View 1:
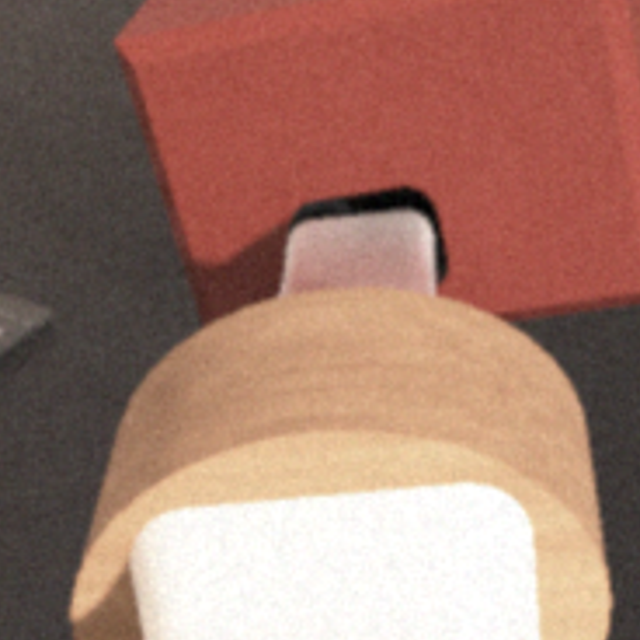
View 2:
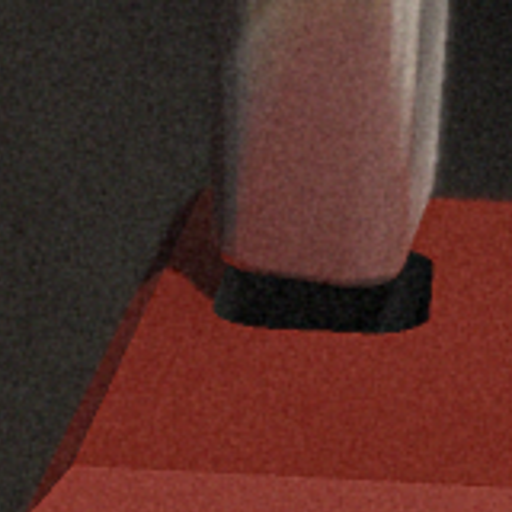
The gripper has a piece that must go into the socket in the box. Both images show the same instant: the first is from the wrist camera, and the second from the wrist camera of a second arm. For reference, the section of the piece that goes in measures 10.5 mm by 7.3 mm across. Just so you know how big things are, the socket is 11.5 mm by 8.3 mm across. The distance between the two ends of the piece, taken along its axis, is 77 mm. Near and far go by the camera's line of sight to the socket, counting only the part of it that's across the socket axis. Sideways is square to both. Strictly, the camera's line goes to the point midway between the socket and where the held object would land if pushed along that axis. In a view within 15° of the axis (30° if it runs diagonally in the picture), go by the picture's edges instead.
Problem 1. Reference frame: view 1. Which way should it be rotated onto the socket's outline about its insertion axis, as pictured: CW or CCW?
CCW

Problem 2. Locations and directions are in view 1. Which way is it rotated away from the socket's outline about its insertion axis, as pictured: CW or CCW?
CW

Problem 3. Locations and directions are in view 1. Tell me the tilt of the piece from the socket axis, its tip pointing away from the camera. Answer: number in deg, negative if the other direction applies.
8

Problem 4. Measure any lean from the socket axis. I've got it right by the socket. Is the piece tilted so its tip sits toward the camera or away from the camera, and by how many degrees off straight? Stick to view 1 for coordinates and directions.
Tip away from the camera, 8°

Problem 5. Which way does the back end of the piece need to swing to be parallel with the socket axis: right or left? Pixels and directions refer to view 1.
left

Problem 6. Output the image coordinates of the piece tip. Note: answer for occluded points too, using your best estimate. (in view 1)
(362,262)

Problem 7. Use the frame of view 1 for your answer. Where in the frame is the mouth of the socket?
(368,247)

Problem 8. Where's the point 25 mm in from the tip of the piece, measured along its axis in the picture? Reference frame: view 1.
(352,411)

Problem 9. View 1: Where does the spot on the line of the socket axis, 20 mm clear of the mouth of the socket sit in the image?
(309,377)

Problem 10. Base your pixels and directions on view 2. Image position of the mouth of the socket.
(327,284)

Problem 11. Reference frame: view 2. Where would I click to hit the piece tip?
(326,219)

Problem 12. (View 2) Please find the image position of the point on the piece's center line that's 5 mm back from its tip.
(331,89)

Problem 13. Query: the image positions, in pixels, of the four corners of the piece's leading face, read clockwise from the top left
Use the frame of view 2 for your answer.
(267,153), (435,176), (392,292), (208,266)

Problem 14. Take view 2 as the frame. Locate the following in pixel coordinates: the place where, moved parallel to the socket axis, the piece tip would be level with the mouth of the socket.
(325,284)

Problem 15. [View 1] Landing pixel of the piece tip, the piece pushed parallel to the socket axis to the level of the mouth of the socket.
(369,247)

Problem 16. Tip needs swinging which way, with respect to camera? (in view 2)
Toward the camera.

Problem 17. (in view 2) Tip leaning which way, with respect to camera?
Away from the camera.
